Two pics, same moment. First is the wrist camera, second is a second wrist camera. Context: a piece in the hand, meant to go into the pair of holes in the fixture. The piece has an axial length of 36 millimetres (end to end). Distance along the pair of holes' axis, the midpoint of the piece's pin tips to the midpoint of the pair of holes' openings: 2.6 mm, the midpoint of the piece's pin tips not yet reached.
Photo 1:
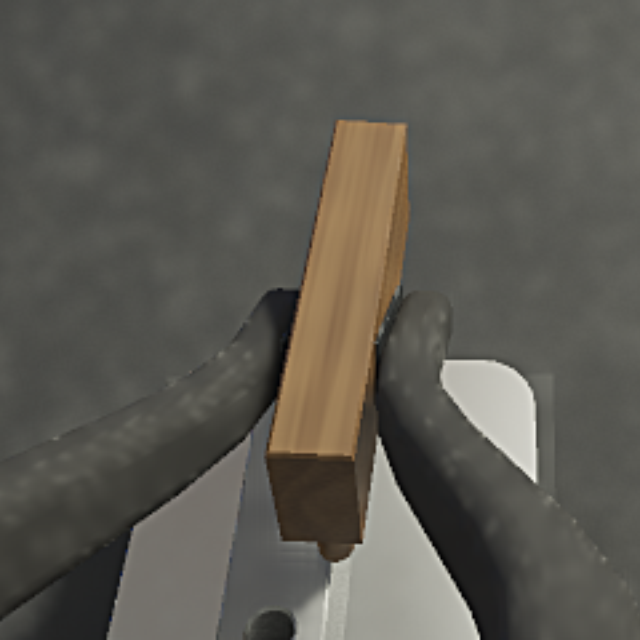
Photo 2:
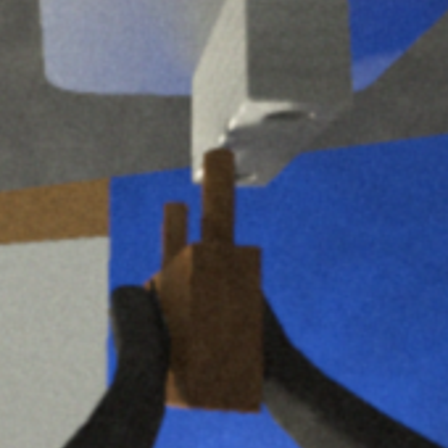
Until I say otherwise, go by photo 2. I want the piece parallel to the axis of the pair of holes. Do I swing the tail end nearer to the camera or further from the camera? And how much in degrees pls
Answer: further, 1 degree
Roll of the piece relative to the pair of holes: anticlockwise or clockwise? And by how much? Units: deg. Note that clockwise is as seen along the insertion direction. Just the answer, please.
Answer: clockwise, 3 degrees
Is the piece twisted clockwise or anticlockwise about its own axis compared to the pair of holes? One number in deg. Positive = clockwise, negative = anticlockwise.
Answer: 3
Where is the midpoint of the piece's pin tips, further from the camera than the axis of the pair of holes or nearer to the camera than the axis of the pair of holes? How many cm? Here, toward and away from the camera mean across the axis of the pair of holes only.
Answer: further, 0.83 cm
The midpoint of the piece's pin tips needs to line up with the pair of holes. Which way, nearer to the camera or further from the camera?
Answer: nearer
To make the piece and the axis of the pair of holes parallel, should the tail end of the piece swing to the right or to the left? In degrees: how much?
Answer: right, 2 degrees
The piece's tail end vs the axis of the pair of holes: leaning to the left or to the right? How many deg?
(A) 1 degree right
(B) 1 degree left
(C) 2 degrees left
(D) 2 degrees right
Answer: C
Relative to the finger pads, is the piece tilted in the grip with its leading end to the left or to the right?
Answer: right
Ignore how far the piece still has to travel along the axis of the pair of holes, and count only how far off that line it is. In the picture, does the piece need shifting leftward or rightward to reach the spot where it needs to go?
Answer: It needs shifting rightward.
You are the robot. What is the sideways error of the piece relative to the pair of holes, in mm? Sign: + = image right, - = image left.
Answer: -10.1 mm
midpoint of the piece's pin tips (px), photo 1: (357, 418)
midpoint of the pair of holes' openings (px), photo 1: (290, 494)
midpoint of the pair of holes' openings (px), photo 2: (258, 151)
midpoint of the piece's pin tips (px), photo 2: (195, 180)
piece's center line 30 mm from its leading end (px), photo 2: (190, 364)
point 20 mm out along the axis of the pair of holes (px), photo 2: (262, 280)
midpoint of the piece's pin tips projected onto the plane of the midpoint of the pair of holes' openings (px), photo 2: (195, 165)
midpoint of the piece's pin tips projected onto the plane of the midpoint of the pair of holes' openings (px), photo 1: (358, 427)
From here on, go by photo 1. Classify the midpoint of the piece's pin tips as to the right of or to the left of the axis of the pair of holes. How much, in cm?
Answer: right, 1.09 cm
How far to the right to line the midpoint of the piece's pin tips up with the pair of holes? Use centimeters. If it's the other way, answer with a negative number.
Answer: -1.09
